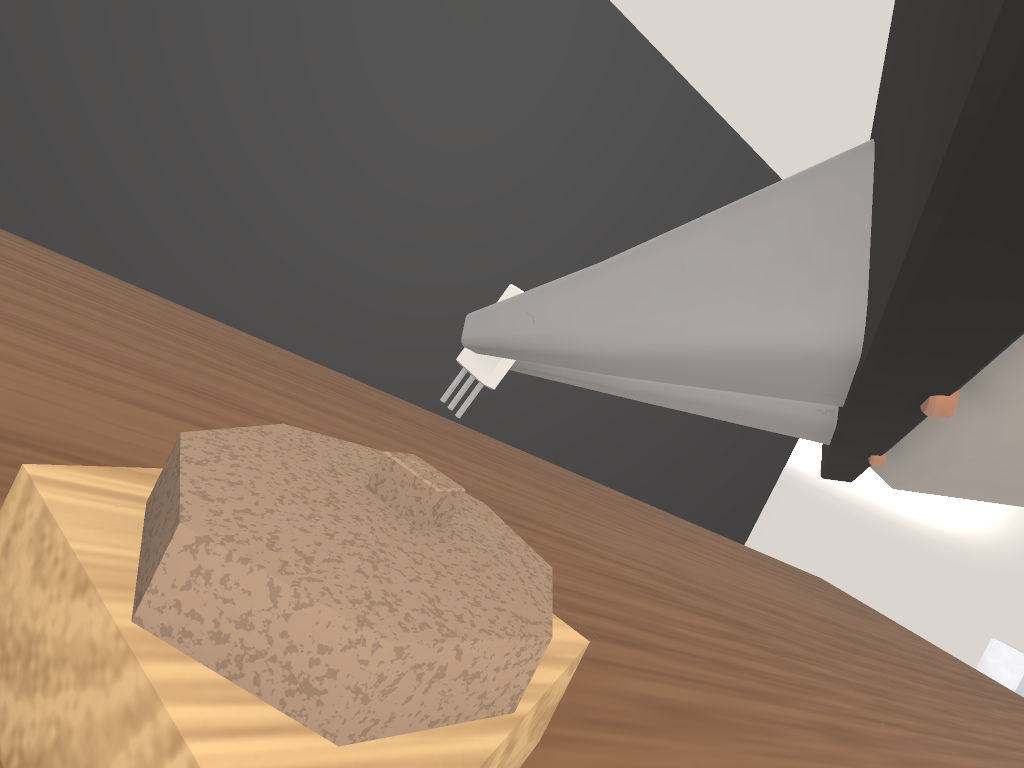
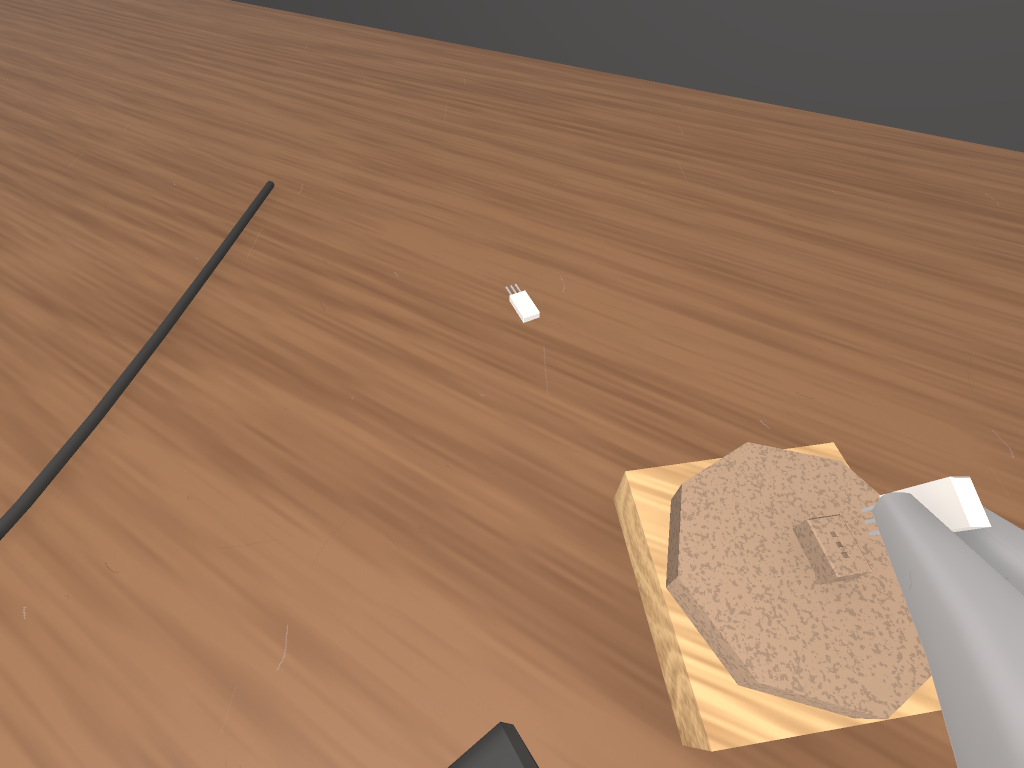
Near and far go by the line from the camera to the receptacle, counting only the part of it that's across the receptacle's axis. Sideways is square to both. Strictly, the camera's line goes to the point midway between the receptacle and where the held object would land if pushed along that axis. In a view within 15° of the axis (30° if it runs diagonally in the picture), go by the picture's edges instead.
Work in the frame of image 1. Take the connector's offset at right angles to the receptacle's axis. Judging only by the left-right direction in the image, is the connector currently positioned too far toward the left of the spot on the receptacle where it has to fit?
Yes
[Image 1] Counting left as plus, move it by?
-1.0 mm
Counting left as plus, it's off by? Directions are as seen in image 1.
1.0 mm
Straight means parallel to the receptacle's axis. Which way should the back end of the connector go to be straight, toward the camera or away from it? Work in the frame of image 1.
Away from the camera, by 6°.
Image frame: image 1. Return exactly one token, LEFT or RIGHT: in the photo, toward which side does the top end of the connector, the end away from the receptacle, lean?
RIGHT
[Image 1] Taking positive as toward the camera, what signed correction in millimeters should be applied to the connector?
+0.7 mm
